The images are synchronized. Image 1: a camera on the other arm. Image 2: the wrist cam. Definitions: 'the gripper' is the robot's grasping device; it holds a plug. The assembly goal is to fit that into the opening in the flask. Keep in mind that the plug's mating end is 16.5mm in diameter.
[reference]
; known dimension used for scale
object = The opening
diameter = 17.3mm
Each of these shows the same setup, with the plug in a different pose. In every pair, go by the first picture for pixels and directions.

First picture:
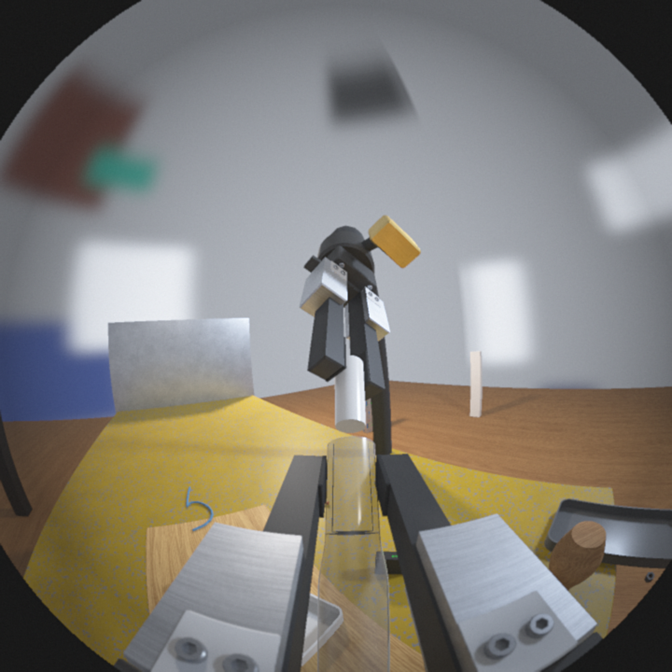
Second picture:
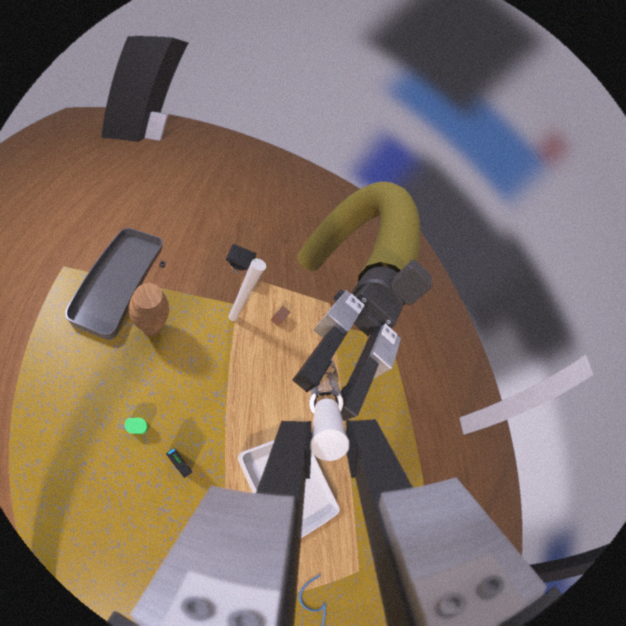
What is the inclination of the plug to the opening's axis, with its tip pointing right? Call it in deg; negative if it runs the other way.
0

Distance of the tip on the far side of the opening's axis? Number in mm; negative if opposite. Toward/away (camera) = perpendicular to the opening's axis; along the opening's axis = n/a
0

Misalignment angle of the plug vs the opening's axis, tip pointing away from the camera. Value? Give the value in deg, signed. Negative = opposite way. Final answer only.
0

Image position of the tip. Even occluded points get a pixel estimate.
(350, 426)

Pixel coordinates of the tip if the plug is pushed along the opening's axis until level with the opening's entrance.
(350, 445)

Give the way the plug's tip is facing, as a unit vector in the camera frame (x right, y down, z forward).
[0.00, 0.68, -0.74]

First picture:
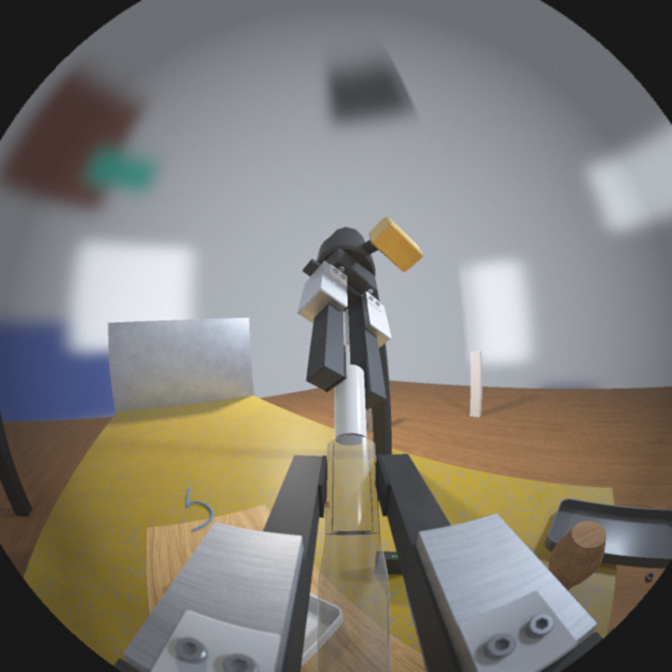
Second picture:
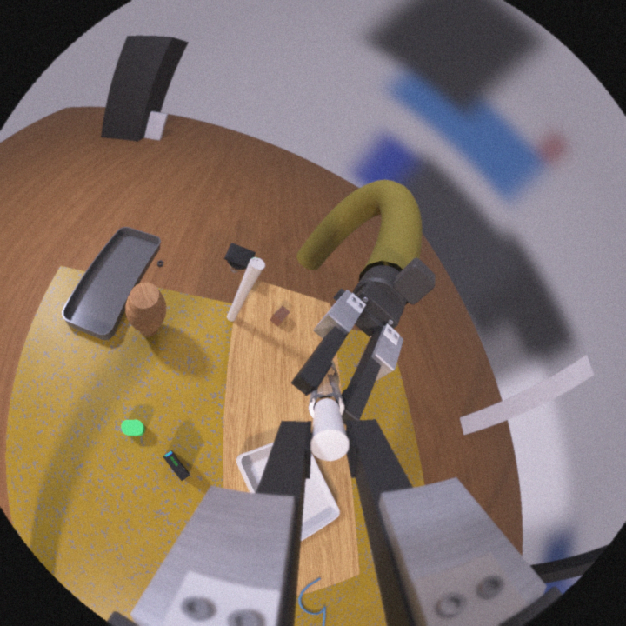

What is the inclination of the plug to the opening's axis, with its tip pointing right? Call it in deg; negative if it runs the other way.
0

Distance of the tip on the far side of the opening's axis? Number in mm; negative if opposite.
0

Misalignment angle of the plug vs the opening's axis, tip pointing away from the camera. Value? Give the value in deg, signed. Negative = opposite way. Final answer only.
0

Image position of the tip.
(350, 439)

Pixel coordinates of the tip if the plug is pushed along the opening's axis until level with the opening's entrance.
(350, 445)

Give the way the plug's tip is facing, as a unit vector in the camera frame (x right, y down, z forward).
[0.00, 0.68, -0.73]

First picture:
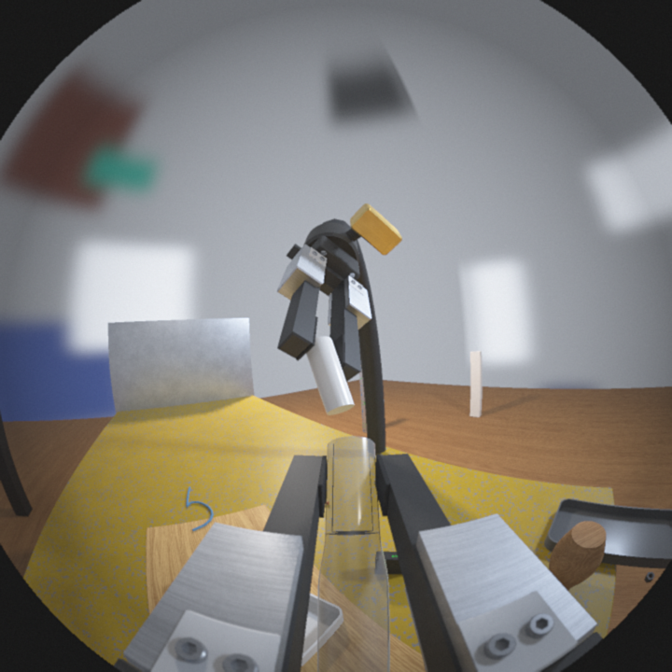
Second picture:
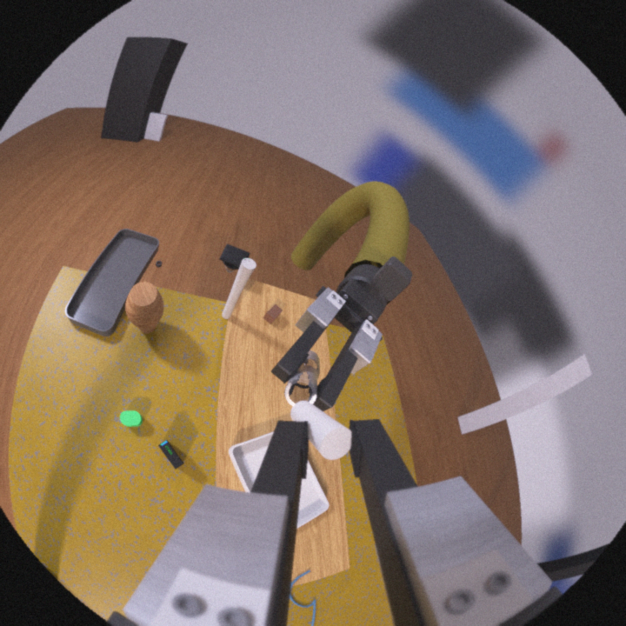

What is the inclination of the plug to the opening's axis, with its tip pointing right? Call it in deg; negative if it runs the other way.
18

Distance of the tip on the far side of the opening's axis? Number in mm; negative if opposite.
2

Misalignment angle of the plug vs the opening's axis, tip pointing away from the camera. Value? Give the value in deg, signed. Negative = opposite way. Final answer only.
18

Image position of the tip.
(340, 409)

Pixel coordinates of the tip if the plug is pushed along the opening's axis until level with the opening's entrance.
(340, 446)

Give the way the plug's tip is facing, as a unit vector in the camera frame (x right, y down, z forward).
[0.32, 0.83, -0.46]
